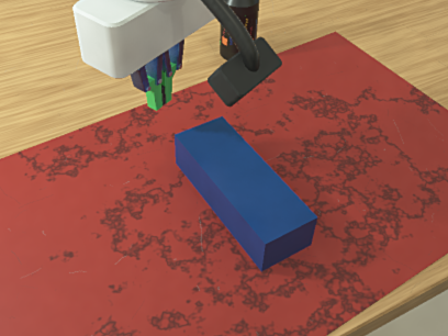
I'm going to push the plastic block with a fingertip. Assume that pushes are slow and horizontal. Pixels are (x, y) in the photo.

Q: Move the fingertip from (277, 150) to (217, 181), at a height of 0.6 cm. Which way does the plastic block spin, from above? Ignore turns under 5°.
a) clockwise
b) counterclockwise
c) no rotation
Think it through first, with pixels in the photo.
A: In the photo, it goes mostly left.
The center of mass is at (240, 187). Projected to the push's height, it's at (239, 198).
The push's line passes above the center of mass.
Pushing left, above the center of mass, turns it counterclockwise.
Answer: b
